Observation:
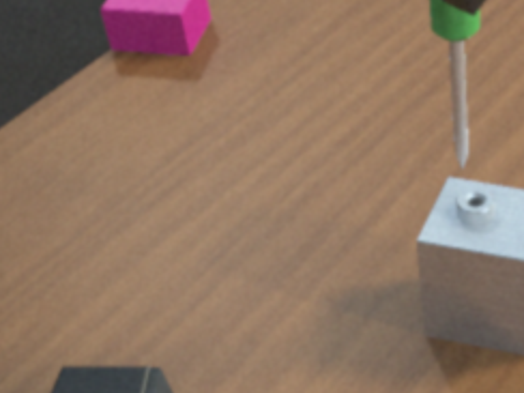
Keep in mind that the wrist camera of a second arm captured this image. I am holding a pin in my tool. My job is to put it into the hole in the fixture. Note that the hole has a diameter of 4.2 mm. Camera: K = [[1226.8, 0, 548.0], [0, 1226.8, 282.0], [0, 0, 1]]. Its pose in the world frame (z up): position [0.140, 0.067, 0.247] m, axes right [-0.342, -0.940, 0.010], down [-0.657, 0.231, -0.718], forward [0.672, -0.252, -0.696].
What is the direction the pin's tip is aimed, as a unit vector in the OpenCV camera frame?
[-0.01, 0.72, 0.70]
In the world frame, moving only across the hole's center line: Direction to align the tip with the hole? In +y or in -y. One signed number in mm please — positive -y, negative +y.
3.0
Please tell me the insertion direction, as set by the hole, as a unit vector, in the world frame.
[0.00, 0.00, -1.00]
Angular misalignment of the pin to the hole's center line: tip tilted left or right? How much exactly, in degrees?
0 degrees
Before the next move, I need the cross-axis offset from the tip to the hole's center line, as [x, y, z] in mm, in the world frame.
[-0.3, -3.0, 0.0]
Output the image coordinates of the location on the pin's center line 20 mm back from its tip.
(459, 103)
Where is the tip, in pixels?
(462, 167)
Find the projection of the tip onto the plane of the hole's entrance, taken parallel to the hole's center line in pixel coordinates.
(463, 201)
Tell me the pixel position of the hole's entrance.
(475, 199)
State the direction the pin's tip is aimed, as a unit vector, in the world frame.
[0.00, 0.00, -1.00]
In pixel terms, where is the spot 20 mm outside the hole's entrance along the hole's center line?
(472, 138)
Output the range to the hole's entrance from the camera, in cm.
32.1 cm
